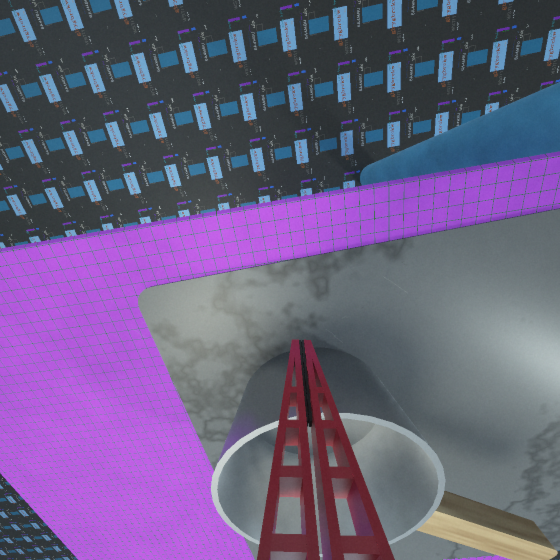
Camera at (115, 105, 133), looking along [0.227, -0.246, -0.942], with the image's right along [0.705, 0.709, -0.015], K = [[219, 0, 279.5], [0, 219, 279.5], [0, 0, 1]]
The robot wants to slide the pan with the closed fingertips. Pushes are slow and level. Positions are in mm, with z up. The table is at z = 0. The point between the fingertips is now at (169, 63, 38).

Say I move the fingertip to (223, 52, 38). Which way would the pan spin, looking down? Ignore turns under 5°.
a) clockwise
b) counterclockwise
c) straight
a

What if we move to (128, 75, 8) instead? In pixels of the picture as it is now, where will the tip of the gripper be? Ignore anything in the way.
(262, 257)

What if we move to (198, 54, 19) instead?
(318, 361)

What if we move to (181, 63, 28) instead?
(314, 344)

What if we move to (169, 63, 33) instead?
(300, 337)

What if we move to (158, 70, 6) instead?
(292, 294)

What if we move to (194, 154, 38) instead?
(492, 252)

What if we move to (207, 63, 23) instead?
(341, 365)
